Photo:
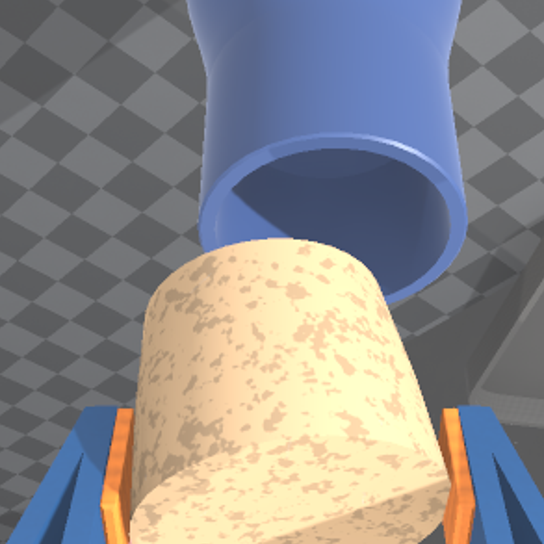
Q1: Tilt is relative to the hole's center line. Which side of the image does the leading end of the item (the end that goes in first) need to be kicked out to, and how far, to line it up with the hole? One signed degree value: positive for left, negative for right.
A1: -7°
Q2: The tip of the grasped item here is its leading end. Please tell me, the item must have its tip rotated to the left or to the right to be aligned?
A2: To the right.
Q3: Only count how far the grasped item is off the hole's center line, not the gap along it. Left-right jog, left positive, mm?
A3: -9 mm
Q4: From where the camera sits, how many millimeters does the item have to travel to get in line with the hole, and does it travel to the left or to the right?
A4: 9 mm, to the right
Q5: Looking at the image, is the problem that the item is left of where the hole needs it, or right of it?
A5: It's left of it.
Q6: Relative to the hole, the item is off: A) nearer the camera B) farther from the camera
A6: A
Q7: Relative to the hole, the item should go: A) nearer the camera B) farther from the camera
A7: B
